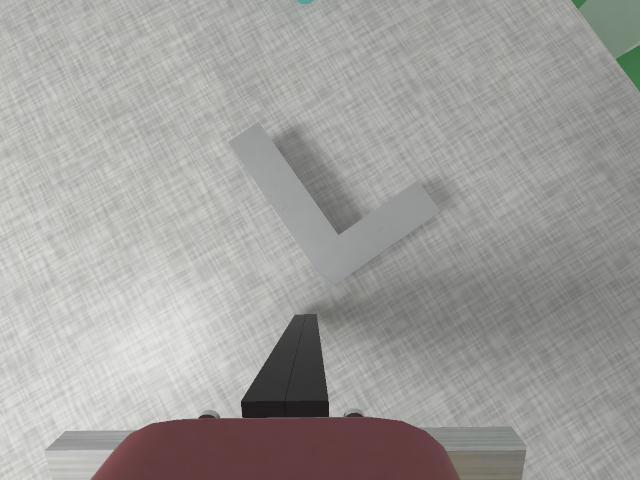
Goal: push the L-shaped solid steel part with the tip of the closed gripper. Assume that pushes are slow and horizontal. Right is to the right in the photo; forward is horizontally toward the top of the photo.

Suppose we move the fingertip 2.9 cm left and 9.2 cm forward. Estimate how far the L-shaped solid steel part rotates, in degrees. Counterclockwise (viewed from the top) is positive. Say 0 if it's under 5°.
-11

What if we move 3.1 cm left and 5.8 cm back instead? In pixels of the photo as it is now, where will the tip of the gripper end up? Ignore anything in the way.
(248, 424)

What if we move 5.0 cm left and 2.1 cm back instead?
(217, 355)

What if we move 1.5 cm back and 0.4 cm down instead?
(306, 342)

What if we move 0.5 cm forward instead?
(306, 308)

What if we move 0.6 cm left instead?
(295, 317)
